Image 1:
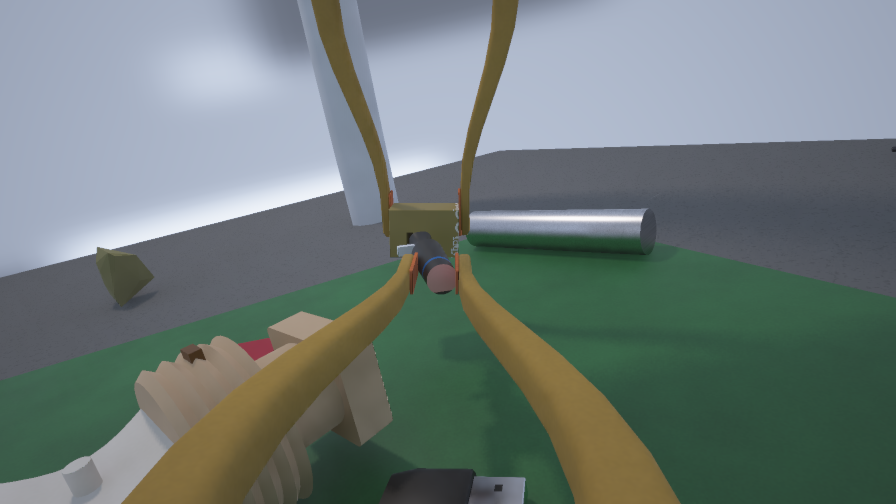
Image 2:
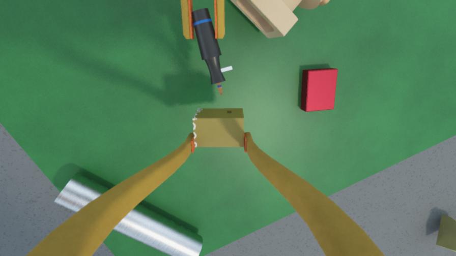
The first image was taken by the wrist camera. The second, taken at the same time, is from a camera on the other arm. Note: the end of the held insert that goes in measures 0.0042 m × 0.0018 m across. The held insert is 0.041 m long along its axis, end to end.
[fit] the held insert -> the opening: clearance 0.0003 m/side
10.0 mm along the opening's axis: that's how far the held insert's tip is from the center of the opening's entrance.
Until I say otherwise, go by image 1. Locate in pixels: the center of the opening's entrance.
[409, 238]
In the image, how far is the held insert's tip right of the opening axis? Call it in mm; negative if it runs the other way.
4
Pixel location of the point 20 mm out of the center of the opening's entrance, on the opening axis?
[404, 252]
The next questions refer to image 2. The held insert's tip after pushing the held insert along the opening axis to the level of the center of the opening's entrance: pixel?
[222, 113]
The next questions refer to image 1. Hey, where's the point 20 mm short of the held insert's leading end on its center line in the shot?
[428, 255]
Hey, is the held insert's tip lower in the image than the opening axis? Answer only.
no
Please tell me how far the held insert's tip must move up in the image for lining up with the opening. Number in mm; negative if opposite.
-3
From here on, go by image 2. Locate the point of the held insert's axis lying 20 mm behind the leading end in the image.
[211, 56]
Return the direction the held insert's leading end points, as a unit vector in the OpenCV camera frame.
[0.25, 0.92, 0.29]
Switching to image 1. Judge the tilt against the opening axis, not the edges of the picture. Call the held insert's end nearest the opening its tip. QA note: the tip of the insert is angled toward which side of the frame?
Left
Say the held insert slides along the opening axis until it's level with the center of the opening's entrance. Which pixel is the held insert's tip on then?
[419, 231]
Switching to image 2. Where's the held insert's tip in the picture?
[221, 95]
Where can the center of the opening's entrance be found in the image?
[229, 111]
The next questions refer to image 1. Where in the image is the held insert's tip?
[417, 237]
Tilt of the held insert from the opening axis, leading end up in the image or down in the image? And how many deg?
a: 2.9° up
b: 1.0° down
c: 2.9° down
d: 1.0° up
a
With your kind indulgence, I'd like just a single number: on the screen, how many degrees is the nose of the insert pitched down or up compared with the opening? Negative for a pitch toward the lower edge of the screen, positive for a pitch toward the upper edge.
+2.9°
